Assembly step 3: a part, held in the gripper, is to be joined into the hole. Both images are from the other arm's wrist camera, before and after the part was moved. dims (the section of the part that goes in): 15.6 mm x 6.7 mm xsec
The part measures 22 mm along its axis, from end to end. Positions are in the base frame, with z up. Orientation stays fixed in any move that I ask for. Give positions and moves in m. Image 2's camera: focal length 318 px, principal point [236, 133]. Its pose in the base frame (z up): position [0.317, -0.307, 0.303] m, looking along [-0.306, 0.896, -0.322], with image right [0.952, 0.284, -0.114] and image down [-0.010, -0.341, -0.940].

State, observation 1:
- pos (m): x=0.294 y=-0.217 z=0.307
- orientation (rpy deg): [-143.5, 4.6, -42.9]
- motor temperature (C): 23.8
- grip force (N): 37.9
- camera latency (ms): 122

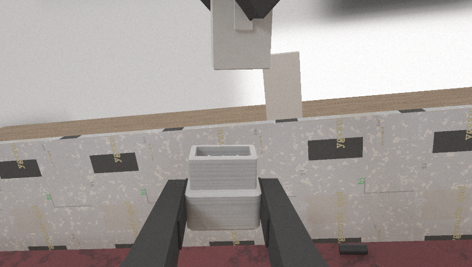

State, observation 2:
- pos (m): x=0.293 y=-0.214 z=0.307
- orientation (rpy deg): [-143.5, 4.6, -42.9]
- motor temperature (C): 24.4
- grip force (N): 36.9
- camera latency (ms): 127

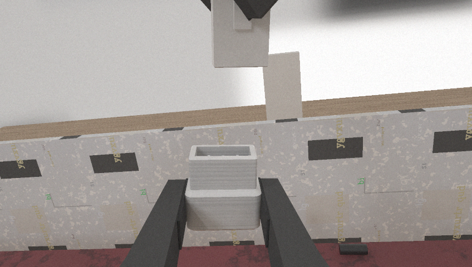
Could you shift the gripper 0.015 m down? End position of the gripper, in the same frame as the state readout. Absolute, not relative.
x=0.293 y=-0.214 z=0.292
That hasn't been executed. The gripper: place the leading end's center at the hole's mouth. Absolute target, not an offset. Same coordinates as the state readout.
x=0.288 y=-0.224 z=0.284
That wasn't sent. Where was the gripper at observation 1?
x=0.294 y=-0.217 z=0.307
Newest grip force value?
36.9 N
